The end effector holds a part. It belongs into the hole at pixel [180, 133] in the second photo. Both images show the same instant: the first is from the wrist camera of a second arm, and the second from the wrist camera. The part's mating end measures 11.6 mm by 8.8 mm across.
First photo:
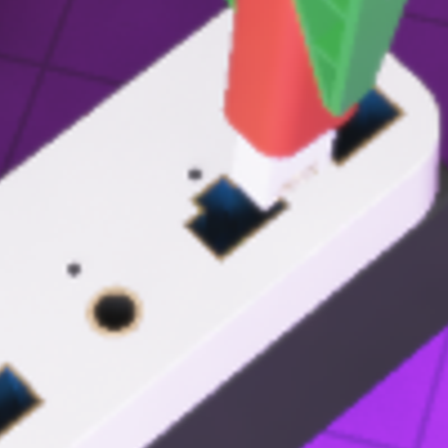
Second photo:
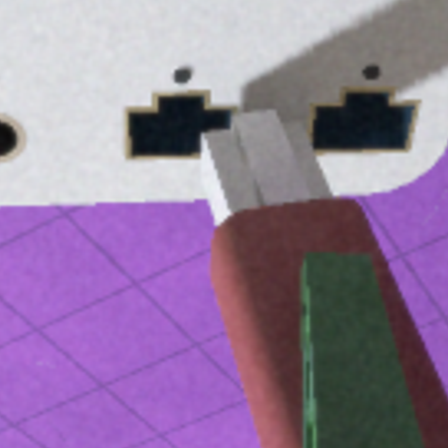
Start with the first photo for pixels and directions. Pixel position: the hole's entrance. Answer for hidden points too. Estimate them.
(236, 215)
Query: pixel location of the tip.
(279, 172)
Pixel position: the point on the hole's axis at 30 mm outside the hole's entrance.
(225, 101)
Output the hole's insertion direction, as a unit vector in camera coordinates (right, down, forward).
[-0.01, 0.43, 0.90]
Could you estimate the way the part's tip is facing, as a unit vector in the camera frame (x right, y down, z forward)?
[-0.13, 0.50, 0.85]
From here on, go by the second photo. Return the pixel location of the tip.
(249, 146)
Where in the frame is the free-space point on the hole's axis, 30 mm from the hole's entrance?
(200, 336)
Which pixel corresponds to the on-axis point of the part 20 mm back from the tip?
(298, 275)
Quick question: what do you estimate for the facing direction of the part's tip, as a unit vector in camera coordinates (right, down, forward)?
[-0.25, -0.69, 0.68]
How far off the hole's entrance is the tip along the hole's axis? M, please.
0.0025 m
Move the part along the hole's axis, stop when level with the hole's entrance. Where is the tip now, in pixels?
(247, 132)
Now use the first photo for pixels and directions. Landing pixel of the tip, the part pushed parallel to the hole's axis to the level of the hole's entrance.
(280, 181)
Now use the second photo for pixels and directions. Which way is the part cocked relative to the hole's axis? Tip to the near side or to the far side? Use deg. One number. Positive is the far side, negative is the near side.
-2
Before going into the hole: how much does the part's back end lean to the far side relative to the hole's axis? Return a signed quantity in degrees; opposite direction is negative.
2
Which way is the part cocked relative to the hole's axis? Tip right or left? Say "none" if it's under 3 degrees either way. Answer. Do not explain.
left
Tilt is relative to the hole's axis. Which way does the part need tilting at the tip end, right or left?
Right
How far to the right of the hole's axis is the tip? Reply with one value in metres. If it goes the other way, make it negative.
0.0078
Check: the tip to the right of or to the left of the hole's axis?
right
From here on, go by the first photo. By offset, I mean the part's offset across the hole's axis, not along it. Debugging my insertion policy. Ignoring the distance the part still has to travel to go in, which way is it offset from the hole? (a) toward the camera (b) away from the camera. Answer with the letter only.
b
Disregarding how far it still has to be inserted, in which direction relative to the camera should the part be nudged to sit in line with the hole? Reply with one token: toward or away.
toward
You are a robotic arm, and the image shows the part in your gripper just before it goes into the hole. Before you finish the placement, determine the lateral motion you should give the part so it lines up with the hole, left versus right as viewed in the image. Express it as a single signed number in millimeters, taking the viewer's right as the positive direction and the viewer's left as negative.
-6.4 mm
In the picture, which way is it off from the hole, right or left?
right
